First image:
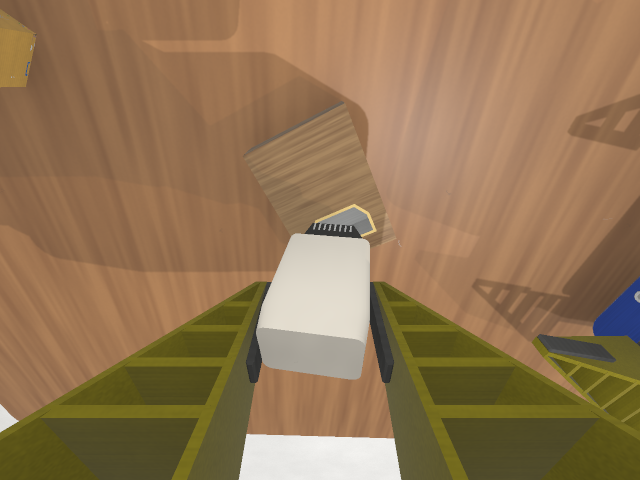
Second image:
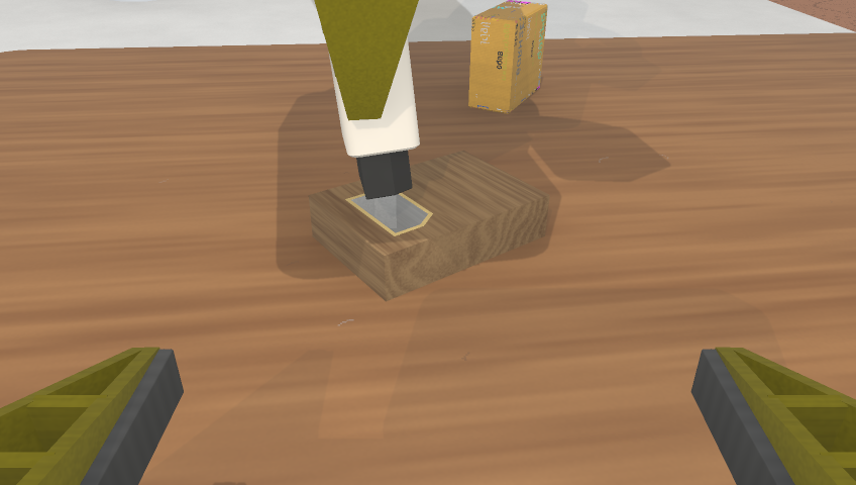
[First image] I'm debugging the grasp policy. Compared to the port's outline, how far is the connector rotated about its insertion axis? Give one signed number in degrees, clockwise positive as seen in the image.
25°

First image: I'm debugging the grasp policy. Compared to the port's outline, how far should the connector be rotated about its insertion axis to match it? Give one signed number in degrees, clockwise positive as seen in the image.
-25°

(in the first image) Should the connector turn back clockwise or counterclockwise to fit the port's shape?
counterclockwise

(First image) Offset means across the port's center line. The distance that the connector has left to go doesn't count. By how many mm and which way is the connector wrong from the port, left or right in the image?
3.2 mm left

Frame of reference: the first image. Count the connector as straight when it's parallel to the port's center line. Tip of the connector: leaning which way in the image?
Right

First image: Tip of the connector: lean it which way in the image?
Left

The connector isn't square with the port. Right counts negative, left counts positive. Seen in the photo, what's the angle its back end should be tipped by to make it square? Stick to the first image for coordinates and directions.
-9°

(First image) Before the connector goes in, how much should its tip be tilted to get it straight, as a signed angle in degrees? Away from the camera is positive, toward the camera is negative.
+4°

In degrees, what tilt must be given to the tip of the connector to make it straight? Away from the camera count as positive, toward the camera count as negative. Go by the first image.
+4°

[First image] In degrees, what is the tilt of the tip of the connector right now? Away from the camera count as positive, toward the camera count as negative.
-4°
